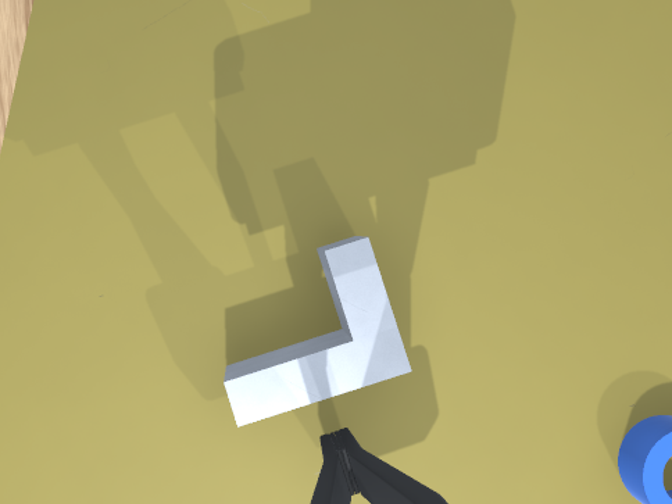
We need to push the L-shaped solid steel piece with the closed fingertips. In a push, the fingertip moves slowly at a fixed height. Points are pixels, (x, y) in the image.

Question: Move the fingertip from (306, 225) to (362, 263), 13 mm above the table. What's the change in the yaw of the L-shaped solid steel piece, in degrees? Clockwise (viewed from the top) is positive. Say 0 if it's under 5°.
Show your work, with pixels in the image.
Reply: In the image, it goes mostly right.
The center of mass is at (327, 340).
The push's line passes above the center of mass.
Pushing right, above the center of mass, turns it clockwise.
Answer: 24
